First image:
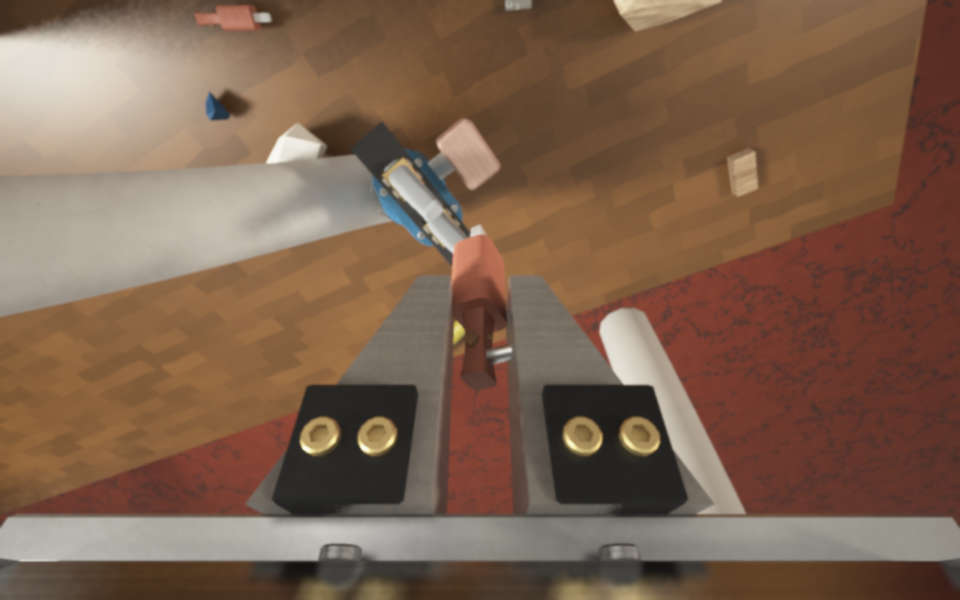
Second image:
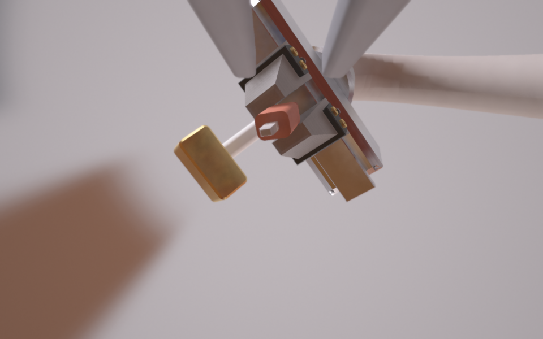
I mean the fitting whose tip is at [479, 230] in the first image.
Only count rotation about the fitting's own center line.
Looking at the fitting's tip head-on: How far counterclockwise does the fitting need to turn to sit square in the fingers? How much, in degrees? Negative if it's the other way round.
+26
